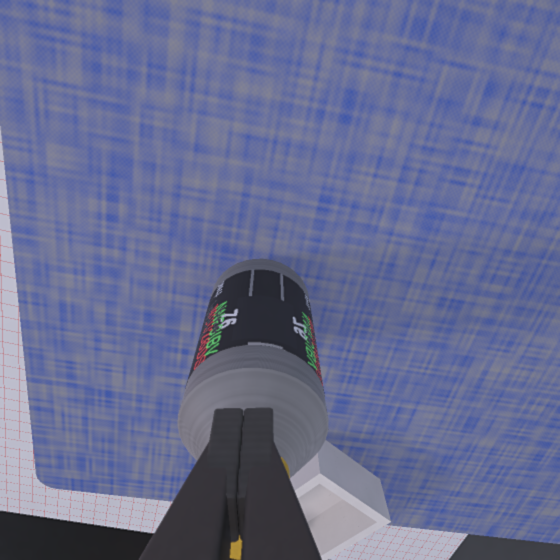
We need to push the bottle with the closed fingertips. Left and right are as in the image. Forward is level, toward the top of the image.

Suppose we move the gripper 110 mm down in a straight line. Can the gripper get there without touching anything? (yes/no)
no
